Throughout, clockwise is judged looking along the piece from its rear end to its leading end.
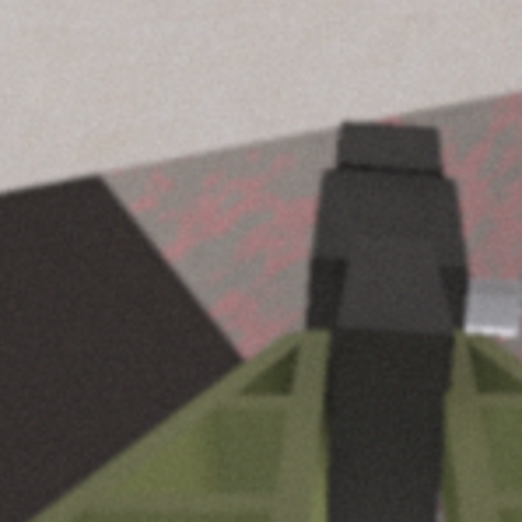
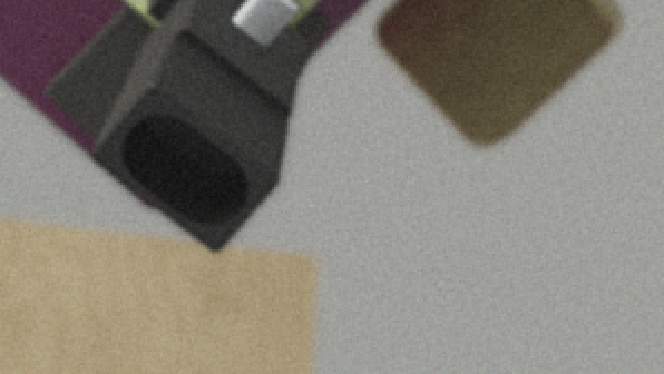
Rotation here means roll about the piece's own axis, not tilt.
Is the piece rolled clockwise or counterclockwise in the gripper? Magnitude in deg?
5° clockwise
